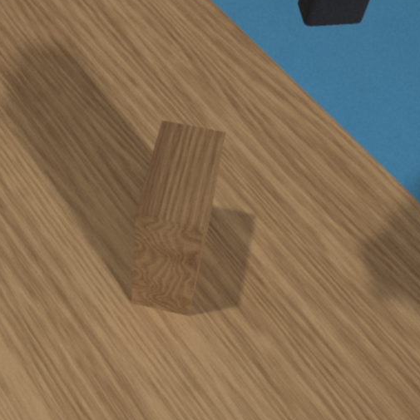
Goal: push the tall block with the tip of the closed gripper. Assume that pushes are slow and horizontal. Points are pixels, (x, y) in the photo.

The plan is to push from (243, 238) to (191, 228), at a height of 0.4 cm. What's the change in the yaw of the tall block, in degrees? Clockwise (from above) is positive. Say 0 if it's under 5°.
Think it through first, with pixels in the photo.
In the photo, it goes mostly left.
The center of mass is at (175, 222). Projected to the push's height, it's at (171, 260).
The push's line passes above the center of mass.
Pushing left, above the center of mass, turns it counterclockwise.
Answer: -19
